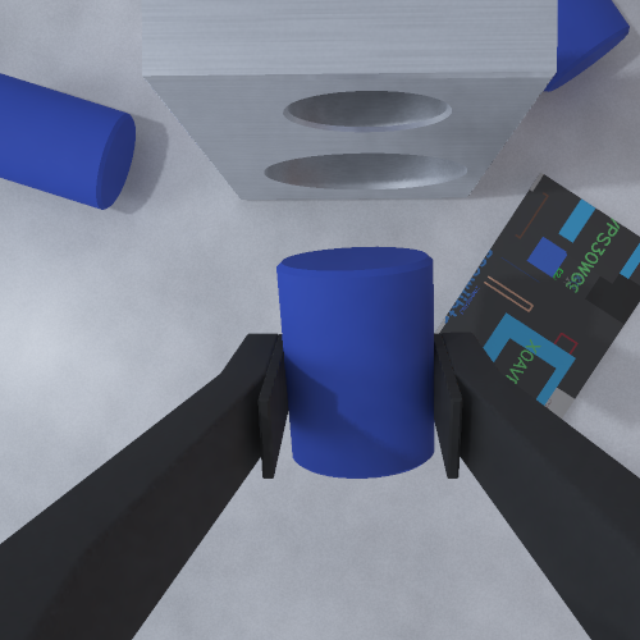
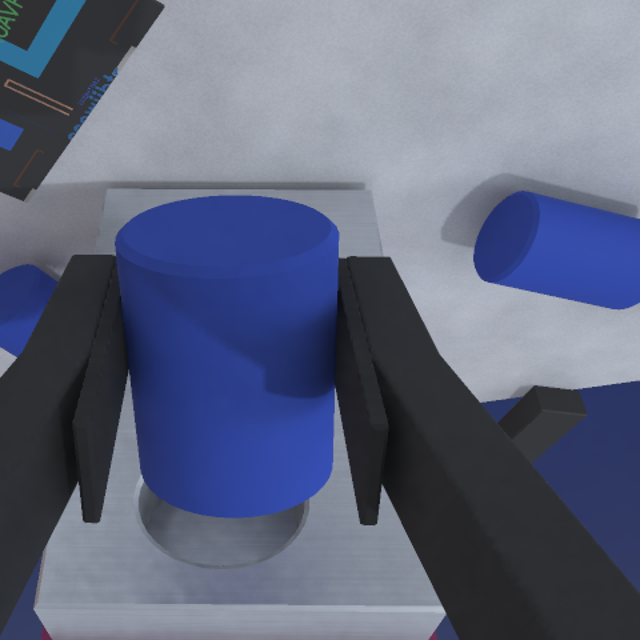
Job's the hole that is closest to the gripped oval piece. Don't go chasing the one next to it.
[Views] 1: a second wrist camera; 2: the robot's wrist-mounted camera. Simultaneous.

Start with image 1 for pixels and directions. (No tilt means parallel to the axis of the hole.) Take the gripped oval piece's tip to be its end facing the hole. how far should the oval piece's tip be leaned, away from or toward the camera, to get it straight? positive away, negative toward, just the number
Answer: +20.3°
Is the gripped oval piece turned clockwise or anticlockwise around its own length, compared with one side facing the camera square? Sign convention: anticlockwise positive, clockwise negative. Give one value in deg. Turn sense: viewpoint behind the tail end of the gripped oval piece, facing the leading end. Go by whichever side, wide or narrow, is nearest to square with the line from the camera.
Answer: 0.5
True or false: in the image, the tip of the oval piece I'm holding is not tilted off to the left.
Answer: False
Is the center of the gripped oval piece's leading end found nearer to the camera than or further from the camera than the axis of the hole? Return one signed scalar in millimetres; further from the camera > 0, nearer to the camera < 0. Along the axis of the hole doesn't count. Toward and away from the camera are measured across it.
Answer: -7.3
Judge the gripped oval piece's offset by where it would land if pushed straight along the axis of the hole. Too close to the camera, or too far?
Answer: Too close.
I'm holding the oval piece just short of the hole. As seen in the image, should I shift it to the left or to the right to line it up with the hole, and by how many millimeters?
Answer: To the right, 2.9 mm
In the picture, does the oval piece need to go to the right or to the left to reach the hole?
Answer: It needs to go to the right.
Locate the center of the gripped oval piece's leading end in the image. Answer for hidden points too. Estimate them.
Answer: (354, 258)
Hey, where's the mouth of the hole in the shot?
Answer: (367, 113)
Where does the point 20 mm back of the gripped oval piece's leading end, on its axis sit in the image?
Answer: (358, 345)
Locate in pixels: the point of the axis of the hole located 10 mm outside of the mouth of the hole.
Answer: (367, 158)
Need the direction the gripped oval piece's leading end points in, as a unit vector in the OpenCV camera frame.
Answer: [-0.05, -0.93, -0.36]
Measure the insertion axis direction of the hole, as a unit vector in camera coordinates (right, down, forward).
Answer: [0.00, -1.00, -0.01]
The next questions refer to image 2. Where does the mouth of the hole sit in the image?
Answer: (221, 498)
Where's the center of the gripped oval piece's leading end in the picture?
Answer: (236, 465)
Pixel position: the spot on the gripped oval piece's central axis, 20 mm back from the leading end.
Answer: (232, 374)
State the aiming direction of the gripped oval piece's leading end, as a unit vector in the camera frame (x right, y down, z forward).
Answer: [0.04, 0.91, 0.41]
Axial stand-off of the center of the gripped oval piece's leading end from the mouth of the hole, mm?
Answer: 33.2 mm
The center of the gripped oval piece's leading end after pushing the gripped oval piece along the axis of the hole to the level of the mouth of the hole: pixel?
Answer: (235, 534)
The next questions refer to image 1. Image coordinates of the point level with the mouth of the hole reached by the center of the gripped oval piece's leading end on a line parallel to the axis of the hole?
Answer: (353, 102)
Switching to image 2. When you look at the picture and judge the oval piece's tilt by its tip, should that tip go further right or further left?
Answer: The tip should go further left.
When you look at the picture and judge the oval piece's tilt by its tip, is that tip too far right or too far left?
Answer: The tip is too far right.
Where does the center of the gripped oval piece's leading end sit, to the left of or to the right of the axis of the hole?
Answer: Right
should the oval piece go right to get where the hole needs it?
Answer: no
